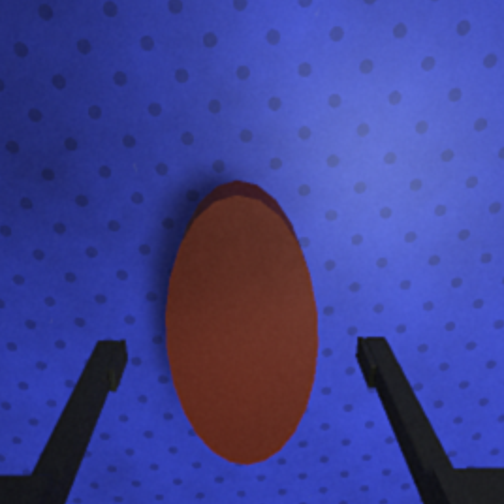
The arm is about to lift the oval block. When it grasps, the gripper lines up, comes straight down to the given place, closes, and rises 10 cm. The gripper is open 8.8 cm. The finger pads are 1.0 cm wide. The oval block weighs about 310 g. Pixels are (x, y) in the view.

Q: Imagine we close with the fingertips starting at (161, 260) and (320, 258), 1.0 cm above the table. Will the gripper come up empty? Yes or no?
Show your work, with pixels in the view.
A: Way in: clear.
The fingers overlap it by 2.1 cm from their tips.
Width at the pads: 7.3 cm
Once gripped, the pads press on it about 10° from head-on.
Weight: about 310 g
Center of mass: (242, 333), 4.5 cm horizontally from the middle of where it's gripped
The pads can hold that.
Answer: No
